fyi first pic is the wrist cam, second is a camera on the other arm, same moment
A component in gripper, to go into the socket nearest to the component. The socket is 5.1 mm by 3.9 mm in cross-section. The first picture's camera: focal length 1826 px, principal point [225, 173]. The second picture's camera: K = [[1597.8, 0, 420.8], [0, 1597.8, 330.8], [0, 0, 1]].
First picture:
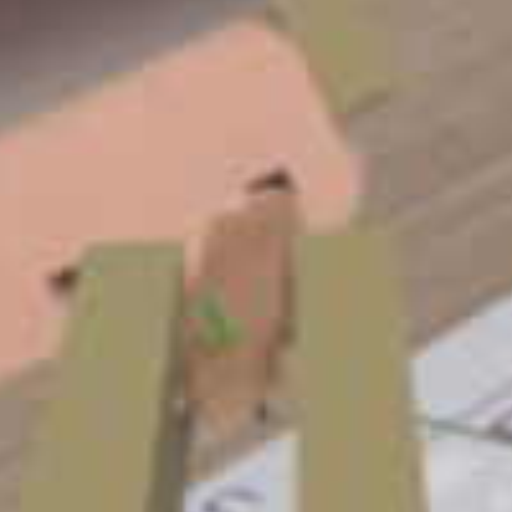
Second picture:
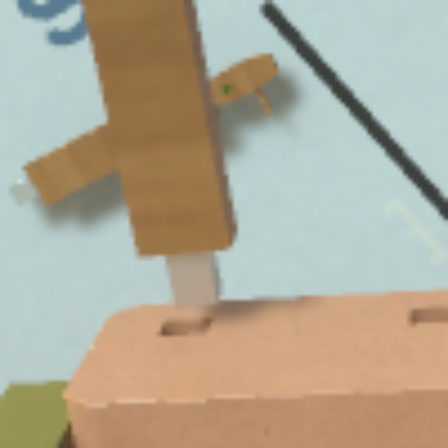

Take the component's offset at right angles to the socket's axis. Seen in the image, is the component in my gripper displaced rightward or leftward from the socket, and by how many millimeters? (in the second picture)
Rightward, 2 mm

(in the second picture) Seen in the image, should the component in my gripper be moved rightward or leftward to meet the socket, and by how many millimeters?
Leftward, 2 mm

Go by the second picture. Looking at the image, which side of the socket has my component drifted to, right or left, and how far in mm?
Right, 2 mm

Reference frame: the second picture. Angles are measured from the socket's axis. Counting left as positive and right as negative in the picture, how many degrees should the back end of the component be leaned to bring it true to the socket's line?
-3°
